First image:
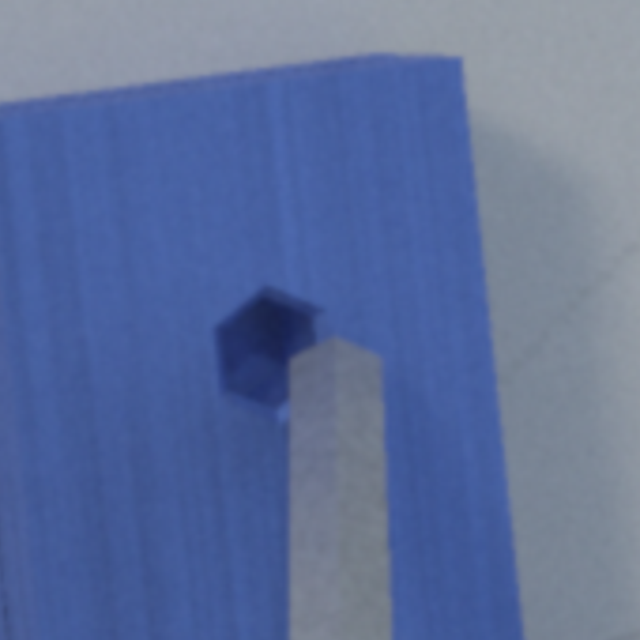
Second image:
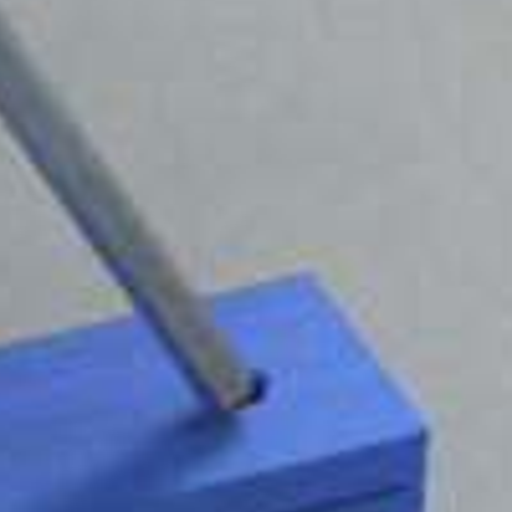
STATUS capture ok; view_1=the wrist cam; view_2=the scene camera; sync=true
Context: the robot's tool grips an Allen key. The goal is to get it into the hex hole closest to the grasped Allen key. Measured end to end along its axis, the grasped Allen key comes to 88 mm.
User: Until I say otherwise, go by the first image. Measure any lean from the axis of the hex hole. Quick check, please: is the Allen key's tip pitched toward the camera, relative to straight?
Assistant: No
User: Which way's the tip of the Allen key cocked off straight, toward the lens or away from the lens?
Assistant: Away
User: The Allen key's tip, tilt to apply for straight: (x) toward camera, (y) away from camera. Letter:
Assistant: x
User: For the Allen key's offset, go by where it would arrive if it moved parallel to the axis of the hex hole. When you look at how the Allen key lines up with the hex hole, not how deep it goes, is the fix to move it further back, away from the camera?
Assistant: No
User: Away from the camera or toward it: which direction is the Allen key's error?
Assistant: Away from the camera.
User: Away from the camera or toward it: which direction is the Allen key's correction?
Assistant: Toward the camera.
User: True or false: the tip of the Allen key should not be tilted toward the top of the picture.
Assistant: True
